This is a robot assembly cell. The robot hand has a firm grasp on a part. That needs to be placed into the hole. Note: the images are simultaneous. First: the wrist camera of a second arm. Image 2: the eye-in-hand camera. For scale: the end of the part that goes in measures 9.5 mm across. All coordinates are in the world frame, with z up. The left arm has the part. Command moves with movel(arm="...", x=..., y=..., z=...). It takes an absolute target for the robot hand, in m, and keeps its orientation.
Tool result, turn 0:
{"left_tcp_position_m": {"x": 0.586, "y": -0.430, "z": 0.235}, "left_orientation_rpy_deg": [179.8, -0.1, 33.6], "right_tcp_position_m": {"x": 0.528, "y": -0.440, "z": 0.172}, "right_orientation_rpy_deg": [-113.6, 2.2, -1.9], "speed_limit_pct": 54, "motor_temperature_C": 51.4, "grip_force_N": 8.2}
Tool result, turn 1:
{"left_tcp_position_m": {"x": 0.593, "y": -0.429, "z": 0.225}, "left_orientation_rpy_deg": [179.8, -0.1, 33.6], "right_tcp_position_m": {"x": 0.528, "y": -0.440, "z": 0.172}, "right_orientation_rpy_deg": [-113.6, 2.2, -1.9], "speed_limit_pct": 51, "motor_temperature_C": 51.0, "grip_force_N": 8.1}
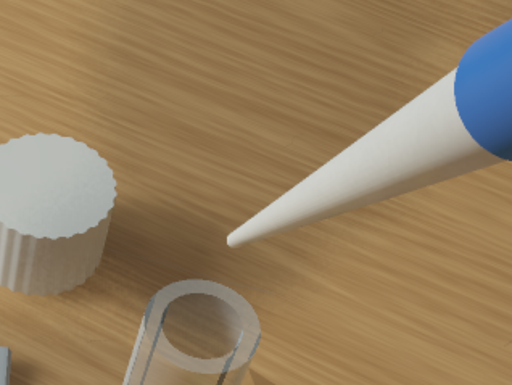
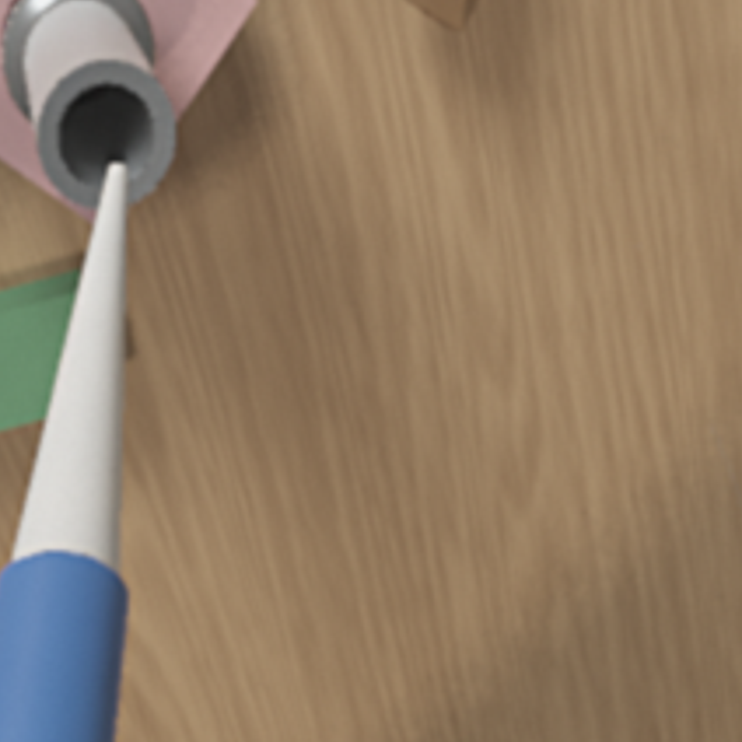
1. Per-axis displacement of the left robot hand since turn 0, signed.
{"x": 0.007, "y": 0.001, "z": -0.010}

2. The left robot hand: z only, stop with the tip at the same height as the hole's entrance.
movel(arm="left", x=0.593, y=-0.429, z=0.207)

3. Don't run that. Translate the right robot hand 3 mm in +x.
movel(arm="right", x=0.531, y=-0.440, z=0.172)
